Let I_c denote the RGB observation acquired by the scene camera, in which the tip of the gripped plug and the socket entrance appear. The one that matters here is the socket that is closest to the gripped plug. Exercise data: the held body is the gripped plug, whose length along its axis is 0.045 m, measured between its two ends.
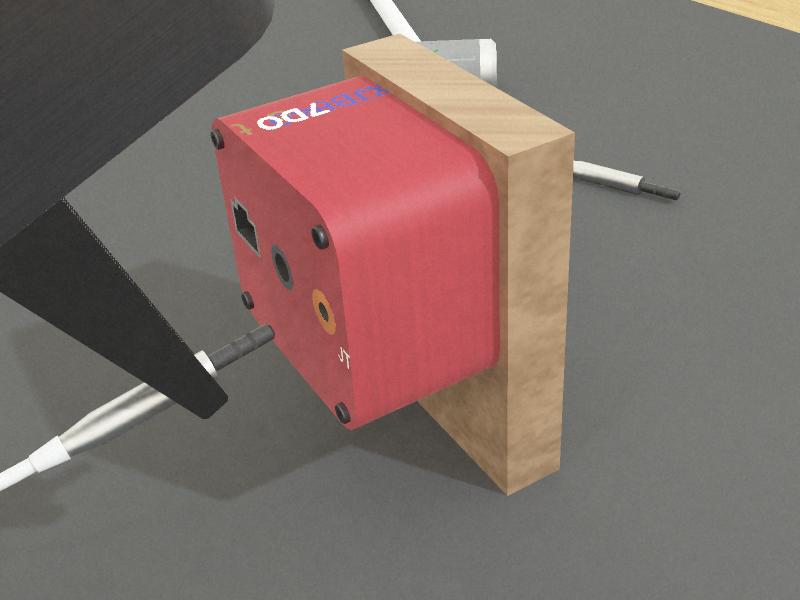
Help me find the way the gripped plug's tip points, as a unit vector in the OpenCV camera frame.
[0.82, -0.48, 0.32]
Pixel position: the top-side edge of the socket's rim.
(320, 302)
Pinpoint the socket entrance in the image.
(323, 311)
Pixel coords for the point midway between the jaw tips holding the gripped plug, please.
(205, 393)
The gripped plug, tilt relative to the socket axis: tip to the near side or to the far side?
Near side
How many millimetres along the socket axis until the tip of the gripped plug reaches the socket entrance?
10.9 mm
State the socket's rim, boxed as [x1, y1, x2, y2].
[318, 302, 328, 321]
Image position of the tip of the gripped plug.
(272, 329)
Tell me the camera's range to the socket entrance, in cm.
20.2 cm
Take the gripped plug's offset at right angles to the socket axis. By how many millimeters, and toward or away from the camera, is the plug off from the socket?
1.8 mm away from the camera.
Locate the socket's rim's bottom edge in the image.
(327, 321)
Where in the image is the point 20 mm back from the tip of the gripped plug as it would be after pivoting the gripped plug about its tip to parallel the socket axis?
(177, 367)
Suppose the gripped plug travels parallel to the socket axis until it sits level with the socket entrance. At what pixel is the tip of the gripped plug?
(320, 310)
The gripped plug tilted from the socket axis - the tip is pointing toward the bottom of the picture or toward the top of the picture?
Up
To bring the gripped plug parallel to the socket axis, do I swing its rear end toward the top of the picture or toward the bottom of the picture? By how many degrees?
Up, 8 degrees
